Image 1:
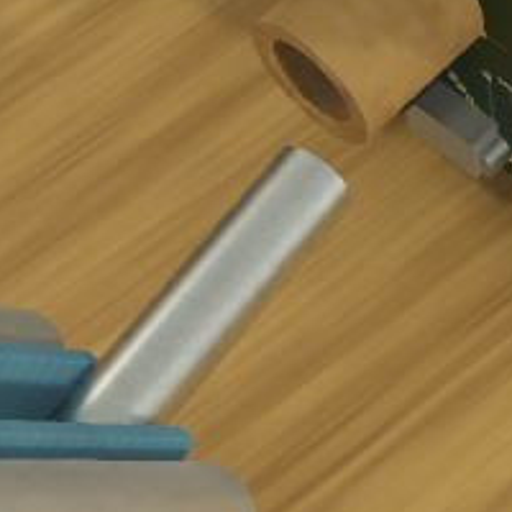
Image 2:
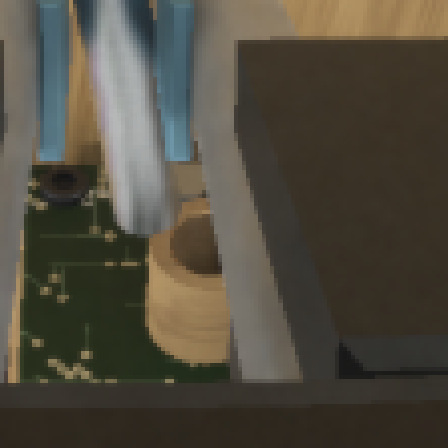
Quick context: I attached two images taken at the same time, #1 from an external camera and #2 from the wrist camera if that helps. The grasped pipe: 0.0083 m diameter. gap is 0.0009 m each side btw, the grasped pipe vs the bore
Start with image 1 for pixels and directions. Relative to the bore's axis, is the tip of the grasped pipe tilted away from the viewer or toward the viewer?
away

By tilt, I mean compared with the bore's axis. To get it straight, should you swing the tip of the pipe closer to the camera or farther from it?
closer

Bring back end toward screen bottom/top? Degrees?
Toward screen top, 6°

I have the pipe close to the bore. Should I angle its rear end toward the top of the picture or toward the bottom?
Top

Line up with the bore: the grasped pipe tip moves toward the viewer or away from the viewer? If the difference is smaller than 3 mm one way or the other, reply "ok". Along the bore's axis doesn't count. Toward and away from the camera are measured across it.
away
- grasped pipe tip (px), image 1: [317, 177]
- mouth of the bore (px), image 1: [309, 83]
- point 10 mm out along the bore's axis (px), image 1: [233, 152]
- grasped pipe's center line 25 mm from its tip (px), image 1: [143, 380]
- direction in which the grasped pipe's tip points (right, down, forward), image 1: [0.52, -0.74, 0.42]
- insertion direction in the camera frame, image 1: [0.62, -0.68, 0.39]
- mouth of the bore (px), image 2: [209, 243]
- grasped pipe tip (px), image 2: [147, 209]
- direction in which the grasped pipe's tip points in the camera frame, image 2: [0.13, 0.78, 0.61]
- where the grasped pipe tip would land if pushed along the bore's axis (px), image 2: [146, 245]
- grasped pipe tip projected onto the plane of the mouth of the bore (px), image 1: [370, 128]
